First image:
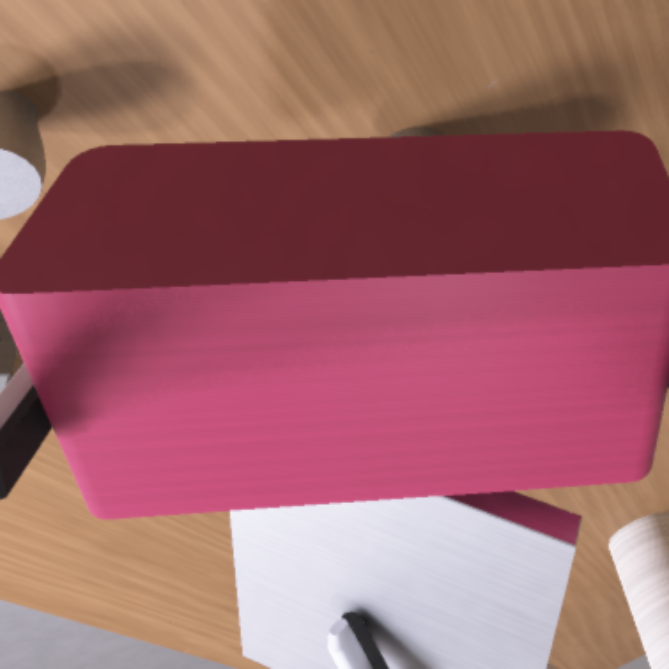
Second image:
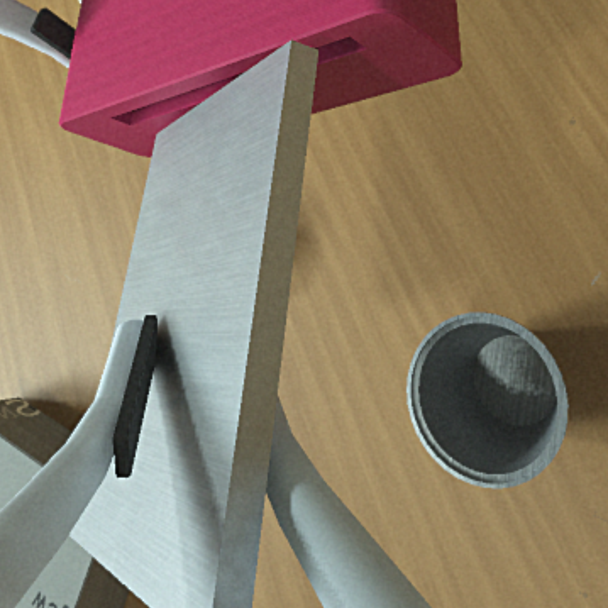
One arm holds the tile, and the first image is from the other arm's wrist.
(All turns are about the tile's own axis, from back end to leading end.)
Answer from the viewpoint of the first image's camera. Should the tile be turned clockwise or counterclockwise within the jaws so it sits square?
Clockwise
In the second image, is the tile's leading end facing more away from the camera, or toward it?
Away
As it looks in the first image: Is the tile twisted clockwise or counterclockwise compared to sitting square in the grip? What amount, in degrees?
Counterclockwise, 28°
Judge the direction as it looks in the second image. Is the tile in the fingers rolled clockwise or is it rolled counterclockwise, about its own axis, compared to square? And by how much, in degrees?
Clockwise, 28°
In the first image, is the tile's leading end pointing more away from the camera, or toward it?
Toward
